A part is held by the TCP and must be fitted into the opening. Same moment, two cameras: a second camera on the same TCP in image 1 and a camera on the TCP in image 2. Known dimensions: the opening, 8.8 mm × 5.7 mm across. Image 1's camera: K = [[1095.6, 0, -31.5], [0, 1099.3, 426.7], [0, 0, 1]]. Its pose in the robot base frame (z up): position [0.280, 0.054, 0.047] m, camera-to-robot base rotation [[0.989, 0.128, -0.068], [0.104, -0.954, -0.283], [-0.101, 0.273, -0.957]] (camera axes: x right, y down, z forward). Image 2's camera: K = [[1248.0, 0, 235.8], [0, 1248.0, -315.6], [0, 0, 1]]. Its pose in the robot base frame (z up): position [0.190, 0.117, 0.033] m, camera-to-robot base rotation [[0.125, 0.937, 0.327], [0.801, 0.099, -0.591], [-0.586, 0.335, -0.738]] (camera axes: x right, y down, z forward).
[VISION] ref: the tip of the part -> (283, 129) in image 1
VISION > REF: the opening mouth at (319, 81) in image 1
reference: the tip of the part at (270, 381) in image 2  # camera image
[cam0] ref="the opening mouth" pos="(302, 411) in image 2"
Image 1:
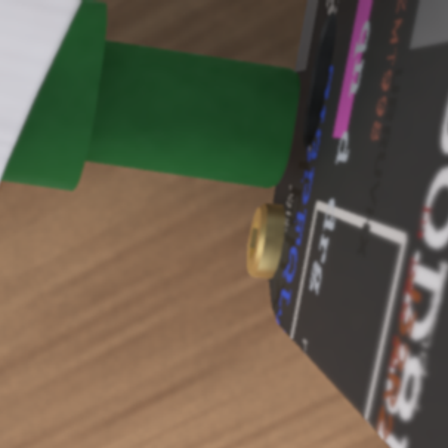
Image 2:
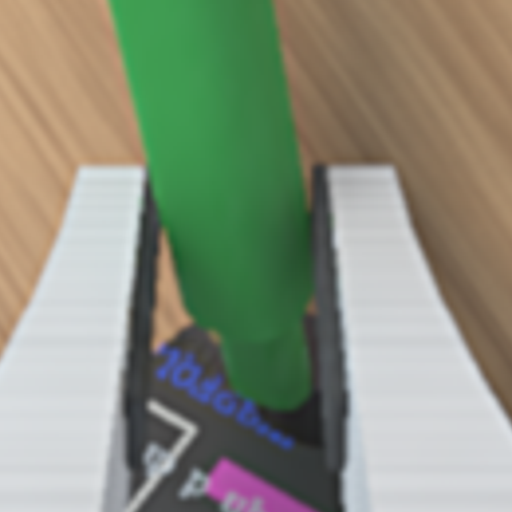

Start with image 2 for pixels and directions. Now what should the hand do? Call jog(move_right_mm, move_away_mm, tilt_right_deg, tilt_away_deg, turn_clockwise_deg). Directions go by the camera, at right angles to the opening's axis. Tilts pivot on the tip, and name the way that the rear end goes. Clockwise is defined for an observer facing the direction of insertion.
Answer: jog(2.5, -2.4, 2, 6, 12)

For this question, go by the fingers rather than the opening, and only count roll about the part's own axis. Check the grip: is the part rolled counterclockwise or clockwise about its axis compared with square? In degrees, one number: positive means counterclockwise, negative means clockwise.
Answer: -23

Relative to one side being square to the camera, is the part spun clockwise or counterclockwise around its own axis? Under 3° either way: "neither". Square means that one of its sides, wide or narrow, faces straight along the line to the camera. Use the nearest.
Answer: Clockwise
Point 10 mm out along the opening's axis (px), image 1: (175, 66)
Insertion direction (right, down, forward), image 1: [0.99, 0.13, -0.07]
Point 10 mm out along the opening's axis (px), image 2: (290, 331)
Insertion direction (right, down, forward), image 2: [0.13, 0.94, 0.33]
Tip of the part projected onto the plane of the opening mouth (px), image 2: (273, 395)
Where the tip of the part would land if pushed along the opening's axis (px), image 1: (309, 132)
